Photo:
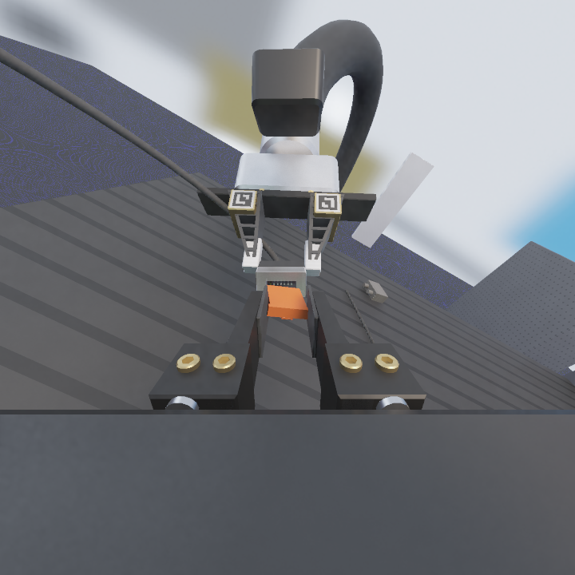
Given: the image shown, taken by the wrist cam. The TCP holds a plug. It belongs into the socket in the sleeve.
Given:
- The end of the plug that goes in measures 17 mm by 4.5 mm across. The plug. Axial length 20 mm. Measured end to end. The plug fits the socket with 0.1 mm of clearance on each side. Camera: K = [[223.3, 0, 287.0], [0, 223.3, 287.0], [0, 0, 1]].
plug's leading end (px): (282, 290)
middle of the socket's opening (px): (280, 285)
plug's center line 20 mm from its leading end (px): (288, 312)
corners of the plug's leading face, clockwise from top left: (267, 284), (299, 288), (297, 295), (265, 292)
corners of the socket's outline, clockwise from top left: (265, 281), (296, 281), (296, 288), (265, 288)
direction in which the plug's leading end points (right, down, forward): [-0.15, -0.48, 0.86]
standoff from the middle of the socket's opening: 11.8 mm
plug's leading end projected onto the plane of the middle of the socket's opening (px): (282, 282)
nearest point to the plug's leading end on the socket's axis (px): (280, 293)
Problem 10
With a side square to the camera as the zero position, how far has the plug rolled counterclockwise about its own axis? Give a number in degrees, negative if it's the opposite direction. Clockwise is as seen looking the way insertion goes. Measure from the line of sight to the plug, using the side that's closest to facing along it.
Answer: -25
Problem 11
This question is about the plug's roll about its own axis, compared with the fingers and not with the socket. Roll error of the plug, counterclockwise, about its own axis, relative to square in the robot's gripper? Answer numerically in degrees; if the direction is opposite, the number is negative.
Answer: -12
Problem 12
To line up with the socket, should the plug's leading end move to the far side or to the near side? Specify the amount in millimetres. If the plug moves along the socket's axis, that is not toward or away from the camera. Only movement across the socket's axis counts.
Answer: far side, 1.9 mm
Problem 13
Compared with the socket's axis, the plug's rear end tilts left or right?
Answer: right
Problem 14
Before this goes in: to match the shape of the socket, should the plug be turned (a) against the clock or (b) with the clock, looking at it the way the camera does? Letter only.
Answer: a
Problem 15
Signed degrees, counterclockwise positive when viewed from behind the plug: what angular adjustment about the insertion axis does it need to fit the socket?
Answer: +12
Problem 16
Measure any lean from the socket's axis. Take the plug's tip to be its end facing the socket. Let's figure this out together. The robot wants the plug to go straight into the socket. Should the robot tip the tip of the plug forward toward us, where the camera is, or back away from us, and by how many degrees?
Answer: Back away from us, 6 degrees.
